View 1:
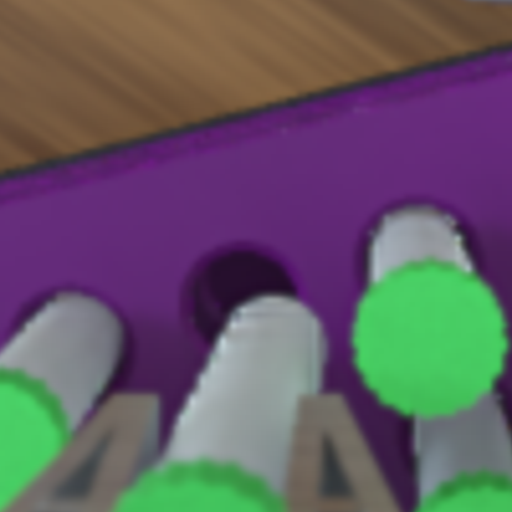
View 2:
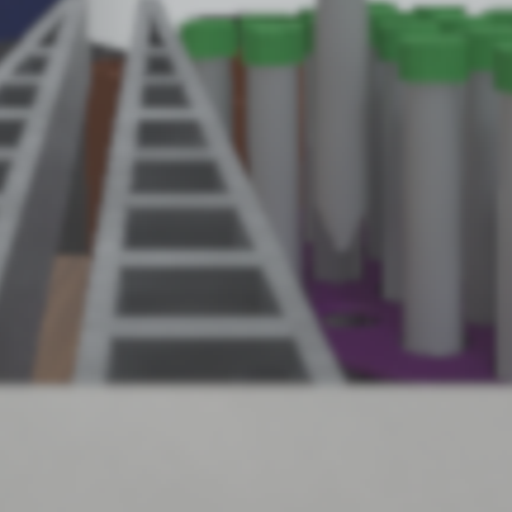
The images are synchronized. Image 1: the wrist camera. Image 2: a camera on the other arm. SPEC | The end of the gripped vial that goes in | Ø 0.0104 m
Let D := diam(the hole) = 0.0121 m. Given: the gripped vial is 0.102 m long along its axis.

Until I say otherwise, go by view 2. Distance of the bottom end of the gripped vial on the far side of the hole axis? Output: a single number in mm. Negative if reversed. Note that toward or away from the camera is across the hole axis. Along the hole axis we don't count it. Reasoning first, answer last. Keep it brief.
Tip at (341, 248), hole at (350, 314)
Gap along the axis ≈ 12.3 mm
Pushed straight in, it lands at (341, 307)
Its miss has a component of 7.2 px farther from the camera
Scale that way ≈ 1.72 px/mm
Offset = 7.2 / 1.72 = 4.2 mm
Answer: +4.2
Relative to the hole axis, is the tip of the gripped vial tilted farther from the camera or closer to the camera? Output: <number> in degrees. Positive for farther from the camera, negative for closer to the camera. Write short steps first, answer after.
If it were straight, the gripped vial would be seen about 73° from end-on
It's seen about 73° from end-on
Its back end leans 73 - 73 = 0°
Answer: 0
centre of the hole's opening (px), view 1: (244, 306)
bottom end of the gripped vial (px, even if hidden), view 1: (279, 334)
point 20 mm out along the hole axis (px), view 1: (233, 333)
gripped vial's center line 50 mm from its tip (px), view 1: (248, 424)
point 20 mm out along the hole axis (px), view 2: (349, 216)
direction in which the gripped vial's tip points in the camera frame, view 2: [0.02, 0.99, 0.12]
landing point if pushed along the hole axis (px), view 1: (283, 317)
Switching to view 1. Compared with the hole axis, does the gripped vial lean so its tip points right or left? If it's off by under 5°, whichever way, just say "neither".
neither
